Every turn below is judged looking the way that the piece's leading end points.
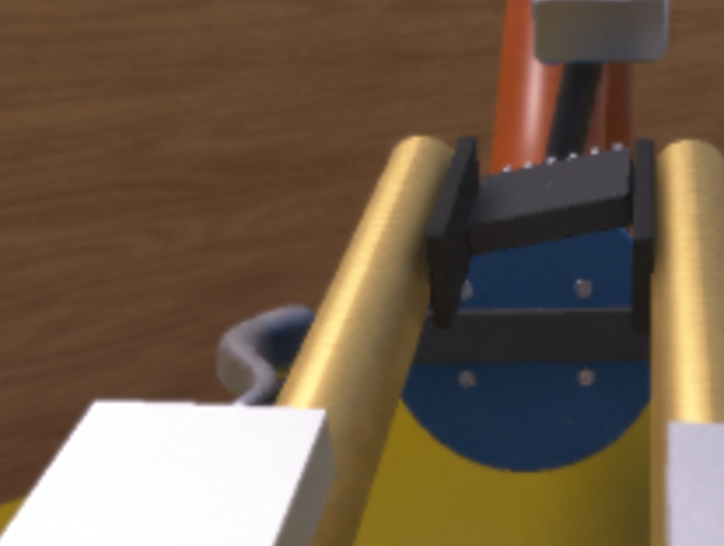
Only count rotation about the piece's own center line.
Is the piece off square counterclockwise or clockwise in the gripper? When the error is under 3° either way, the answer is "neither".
counterclockwise
